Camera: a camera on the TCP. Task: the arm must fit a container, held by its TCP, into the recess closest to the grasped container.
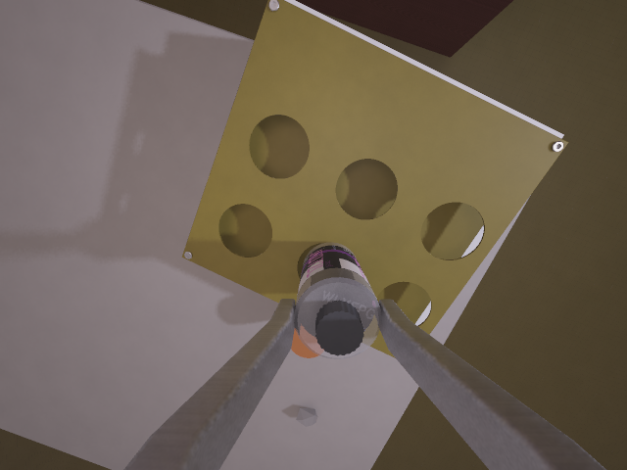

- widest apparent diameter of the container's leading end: 50 px
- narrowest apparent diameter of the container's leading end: 48 px
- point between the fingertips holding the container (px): (336, 312)

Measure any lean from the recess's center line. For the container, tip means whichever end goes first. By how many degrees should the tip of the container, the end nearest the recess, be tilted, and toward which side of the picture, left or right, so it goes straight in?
4.6° to the right

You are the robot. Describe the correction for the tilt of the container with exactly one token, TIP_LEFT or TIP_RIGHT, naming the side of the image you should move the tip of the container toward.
TIP_RIGHT
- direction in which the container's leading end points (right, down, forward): [0.02, -0.18, 0.98]
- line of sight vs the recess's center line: 23.7°
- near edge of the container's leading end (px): (334, 244)
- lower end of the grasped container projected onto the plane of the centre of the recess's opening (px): (330, 267)

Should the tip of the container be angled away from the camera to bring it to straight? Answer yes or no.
no

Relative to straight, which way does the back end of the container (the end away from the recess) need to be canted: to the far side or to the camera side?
Far side
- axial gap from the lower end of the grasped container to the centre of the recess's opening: 3.1 mm
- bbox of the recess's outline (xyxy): [297, 243, 352, 294]
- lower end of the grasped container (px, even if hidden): (330, 268)
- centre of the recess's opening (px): (324, 269)
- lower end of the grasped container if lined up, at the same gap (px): (324, 270)
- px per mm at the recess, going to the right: 1.2
